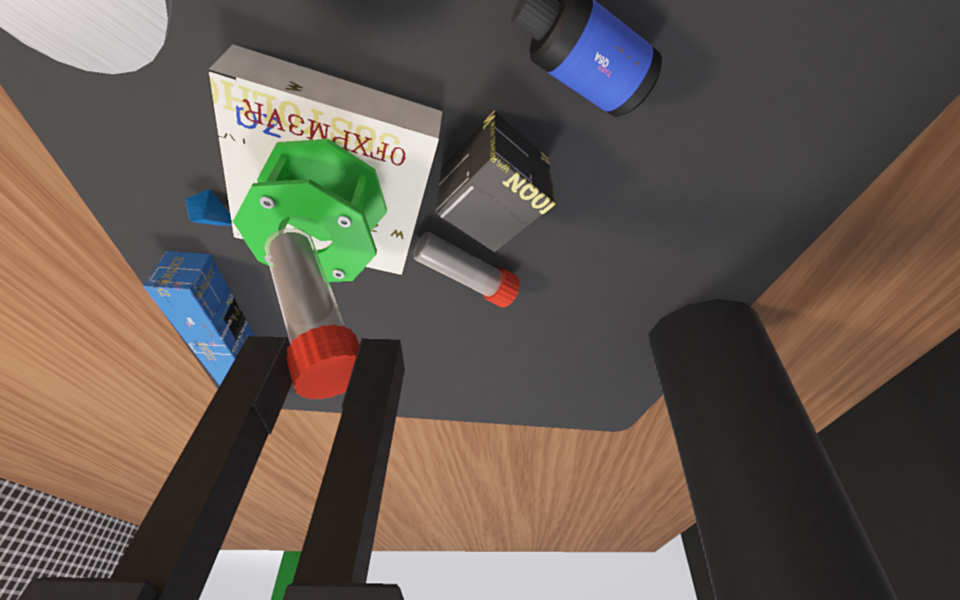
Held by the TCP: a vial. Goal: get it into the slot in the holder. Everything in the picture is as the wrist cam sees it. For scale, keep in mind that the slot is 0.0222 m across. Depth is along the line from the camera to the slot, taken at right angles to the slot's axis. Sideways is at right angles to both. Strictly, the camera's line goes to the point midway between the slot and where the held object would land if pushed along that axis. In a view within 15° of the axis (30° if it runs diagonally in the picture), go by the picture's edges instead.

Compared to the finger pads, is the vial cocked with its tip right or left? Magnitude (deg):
left, 27 deg

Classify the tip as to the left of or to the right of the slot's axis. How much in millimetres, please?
left, 4.3 mm

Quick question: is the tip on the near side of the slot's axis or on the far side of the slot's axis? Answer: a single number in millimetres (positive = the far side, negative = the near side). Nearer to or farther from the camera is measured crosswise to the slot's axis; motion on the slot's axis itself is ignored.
-4.0

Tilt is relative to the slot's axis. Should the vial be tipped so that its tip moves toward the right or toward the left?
Its tip should move toward the right.

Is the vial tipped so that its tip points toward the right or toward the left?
Its tip points toward the left.
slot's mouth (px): [305, 235]
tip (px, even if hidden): [289, 244]
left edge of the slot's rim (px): [278, 225]
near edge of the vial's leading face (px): [293, 228]
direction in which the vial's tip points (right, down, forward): [-0.45, -0.71, 0.55]
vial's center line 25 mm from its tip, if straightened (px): [269, 290]
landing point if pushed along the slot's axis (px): [297, 225]
